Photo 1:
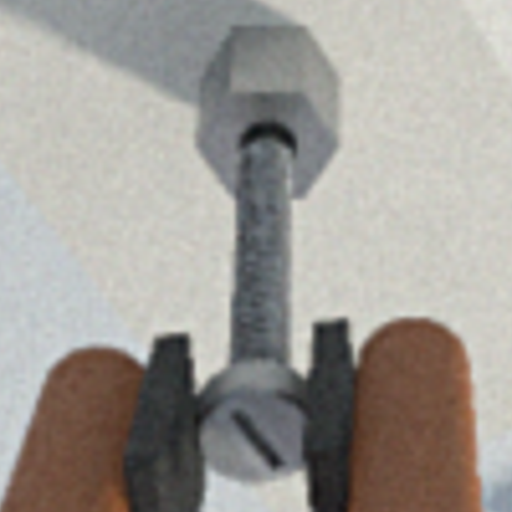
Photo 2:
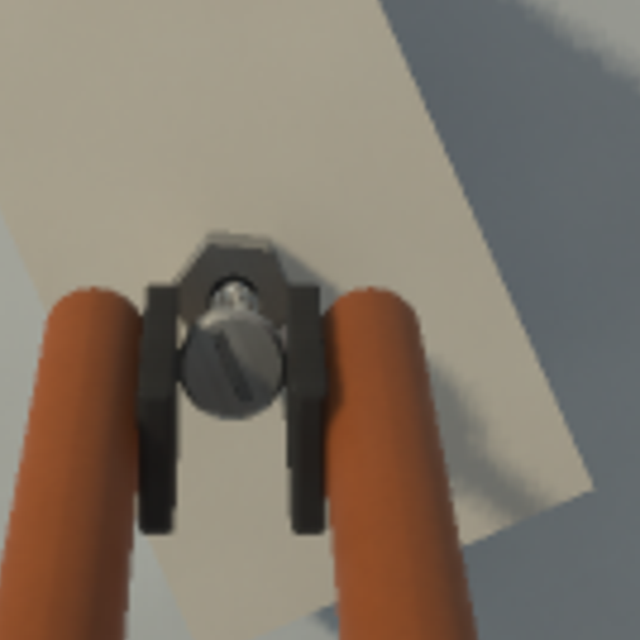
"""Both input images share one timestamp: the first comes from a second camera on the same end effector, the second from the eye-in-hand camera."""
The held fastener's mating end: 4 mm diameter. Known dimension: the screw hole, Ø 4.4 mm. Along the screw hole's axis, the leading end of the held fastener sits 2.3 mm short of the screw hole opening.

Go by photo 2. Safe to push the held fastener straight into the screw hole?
Yes. It's lined up and straight, so push it straight in.
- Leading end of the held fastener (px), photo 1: x=265, y=162
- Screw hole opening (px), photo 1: x=267, y=145
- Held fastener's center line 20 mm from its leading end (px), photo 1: x=260, y=331
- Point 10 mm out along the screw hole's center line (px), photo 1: x=264, y=224
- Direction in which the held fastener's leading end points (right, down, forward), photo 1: [-0.07, -0.49, 0.87]
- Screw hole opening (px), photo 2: x=233, y=301
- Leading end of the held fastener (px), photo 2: x=234, y=307
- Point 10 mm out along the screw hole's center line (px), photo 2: x=233, y=318
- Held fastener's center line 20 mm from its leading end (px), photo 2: x=233, y=343
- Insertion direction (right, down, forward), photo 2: [0.00, -0.04, 1.00]
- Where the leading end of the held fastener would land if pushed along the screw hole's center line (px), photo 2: x=234, y=303
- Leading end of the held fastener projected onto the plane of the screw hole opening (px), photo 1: x=266, y=144
